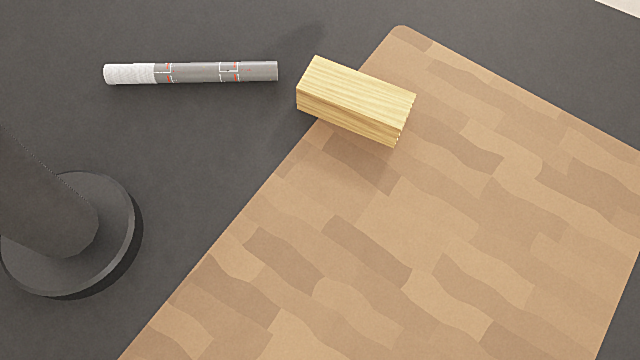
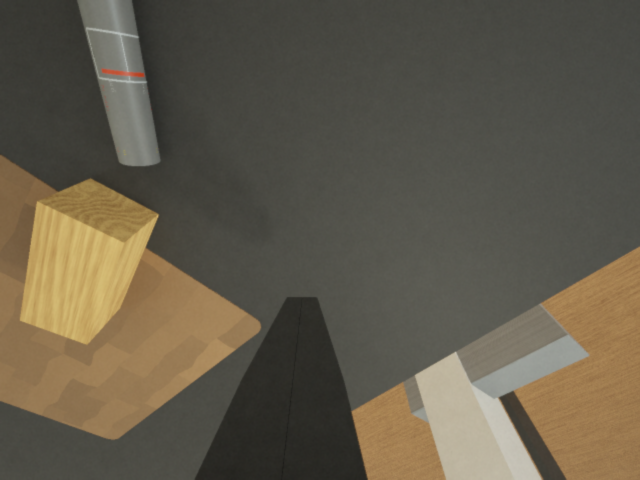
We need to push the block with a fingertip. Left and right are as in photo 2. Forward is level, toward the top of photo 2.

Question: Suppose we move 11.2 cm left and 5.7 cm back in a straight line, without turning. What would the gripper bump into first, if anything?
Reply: Nothing
